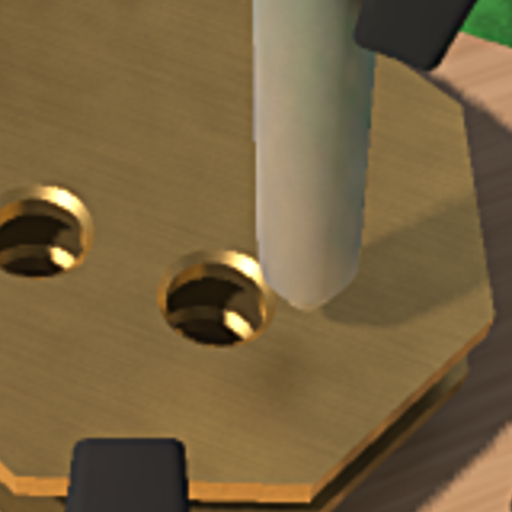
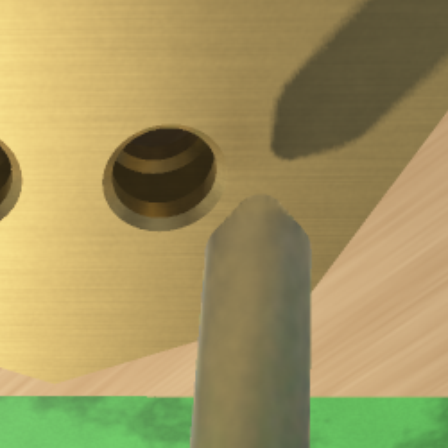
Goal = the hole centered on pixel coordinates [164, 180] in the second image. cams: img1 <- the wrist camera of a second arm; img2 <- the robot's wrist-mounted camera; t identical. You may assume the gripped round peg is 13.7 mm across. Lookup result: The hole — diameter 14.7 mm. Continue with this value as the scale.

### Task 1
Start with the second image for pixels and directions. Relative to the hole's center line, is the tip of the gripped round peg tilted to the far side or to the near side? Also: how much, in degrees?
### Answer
3° to the near side

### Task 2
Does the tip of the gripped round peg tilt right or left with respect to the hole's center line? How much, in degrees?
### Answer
8° right

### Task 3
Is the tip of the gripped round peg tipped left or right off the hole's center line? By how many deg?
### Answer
8° right
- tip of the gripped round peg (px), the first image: [307, 292]
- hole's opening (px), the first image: [216, 297]
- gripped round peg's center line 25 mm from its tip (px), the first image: [310, 181]
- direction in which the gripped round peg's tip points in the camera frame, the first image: [0.13, 0.50, 0.86]
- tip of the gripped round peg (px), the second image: [259, 212]
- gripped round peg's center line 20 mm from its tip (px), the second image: [254, 316]
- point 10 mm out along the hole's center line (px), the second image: [169, 222]
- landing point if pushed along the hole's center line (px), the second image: [252, 177]
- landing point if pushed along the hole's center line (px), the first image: [297, 325]

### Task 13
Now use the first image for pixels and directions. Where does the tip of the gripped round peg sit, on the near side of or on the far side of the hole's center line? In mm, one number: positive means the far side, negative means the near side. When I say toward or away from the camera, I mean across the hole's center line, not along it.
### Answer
-1.3

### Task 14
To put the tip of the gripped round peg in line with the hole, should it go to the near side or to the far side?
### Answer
far side
